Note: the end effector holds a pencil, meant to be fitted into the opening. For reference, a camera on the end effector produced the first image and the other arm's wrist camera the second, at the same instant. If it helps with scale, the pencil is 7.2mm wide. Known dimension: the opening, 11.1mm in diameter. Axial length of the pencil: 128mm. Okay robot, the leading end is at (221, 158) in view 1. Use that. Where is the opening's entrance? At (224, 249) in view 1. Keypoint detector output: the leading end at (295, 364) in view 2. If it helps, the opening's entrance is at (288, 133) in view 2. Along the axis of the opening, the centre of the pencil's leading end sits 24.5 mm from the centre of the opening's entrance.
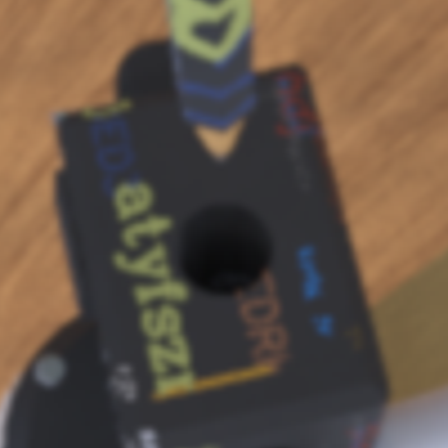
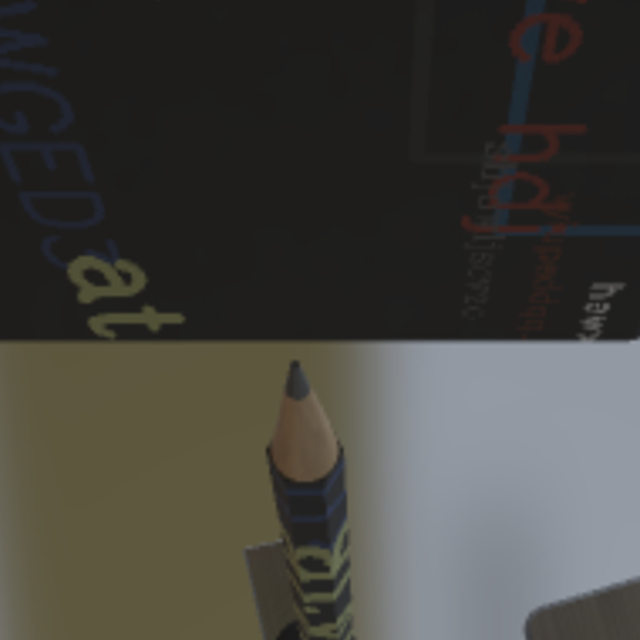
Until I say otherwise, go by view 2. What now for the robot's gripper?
It's lined up and straight, so slide it straight in.
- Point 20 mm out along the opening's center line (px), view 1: (217, 186)
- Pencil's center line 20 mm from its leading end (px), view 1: (214, 72)
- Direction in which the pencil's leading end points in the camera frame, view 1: [0.00, 0.22, 0.97]
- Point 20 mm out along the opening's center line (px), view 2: (306, 323)
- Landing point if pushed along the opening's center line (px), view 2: (269, 145)
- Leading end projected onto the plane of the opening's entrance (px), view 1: (228, 238)
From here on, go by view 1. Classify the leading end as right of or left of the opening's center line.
Right
